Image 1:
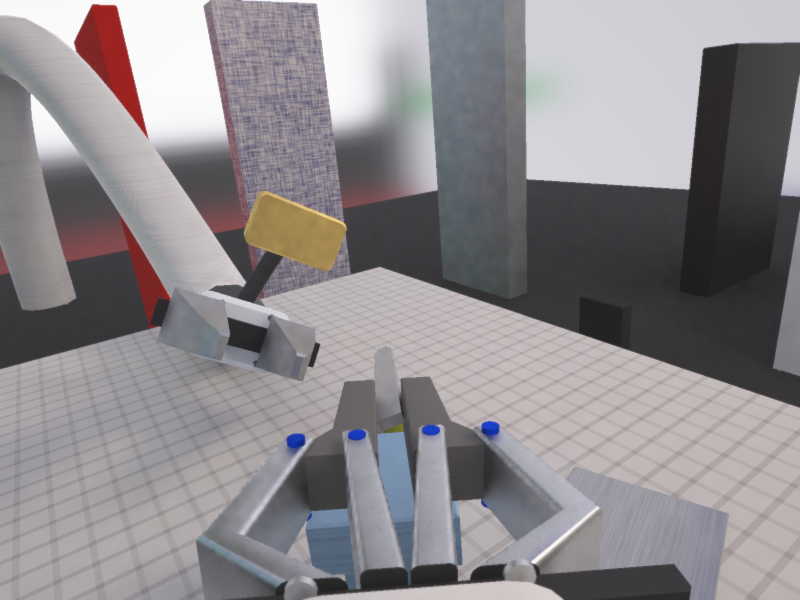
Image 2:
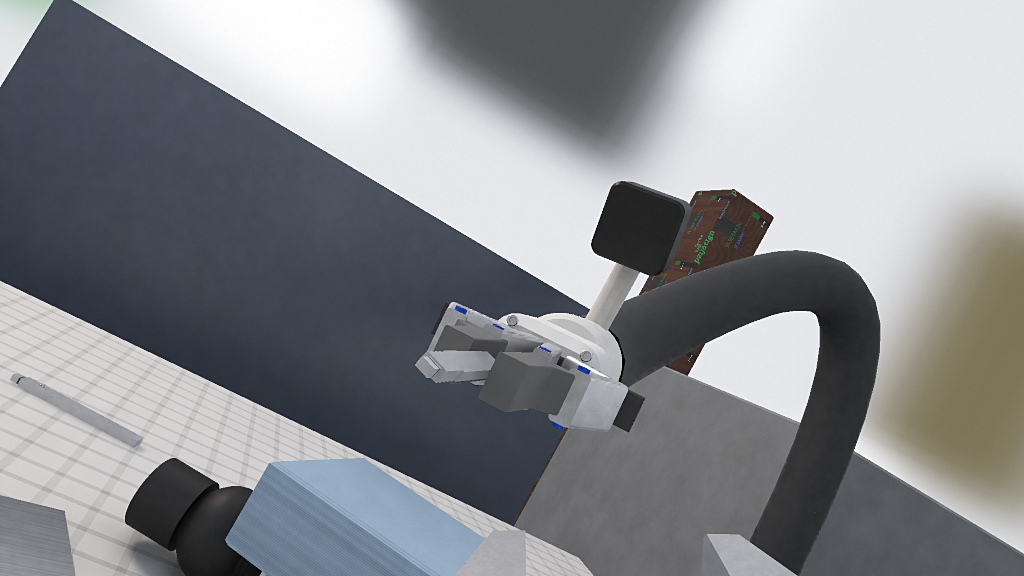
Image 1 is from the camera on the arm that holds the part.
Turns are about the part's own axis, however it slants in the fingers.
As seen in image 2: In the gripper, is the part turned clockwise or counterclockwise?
Clockwise

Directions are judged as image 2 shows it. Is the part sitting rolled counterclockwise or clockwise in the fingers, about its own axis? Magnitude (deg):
Clockwise, 19.1°
